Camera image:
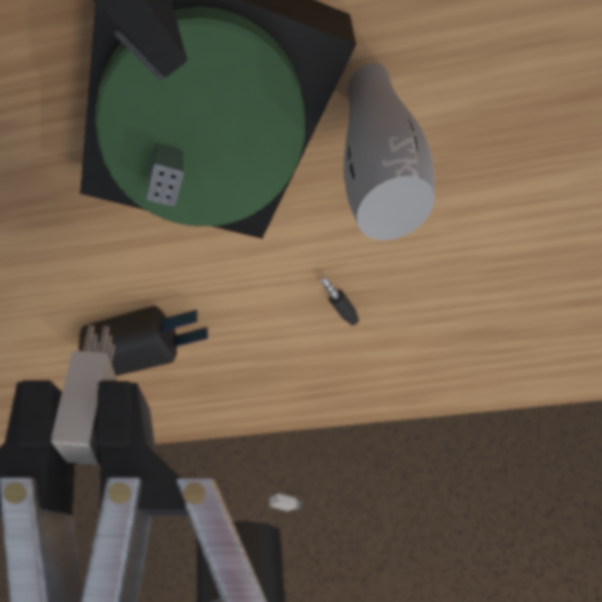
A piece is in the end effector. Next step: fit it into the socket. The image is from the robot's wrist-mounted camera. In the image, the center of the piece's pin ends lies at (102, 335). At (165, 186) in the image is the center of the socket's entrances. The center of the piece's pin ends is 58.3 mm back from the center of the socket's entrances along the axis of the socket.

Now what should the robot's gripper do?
Tilt the piece's tail end 6.5 deg right and 4.4 deg closer to the camera, pivoting on its tip. Twist it 17.7 deg clockwise, as seen from its tail end. Move the piece 14.2 mm right and 3.3 mm farther from the camera. Then slide it straight in.
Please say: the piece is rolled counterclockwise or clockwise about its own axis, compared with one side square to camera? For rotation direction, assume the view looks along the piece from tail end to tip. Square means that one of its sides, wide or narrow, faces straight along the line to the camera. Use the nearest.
counterclockwise
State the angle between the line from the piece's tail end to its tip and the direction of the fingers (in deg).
13.6 deg
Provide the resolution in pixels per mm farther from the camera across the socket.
3.0
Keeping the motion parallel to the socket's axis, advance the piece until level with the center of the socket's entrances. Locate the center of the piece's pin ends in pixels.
(115, 168)
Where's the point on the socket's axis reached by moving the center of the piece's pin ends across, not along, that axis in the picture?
(160, 349)
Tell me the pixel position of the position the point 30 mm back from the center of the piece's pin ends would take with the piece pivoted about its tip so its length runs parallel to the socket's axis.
(92, 448)
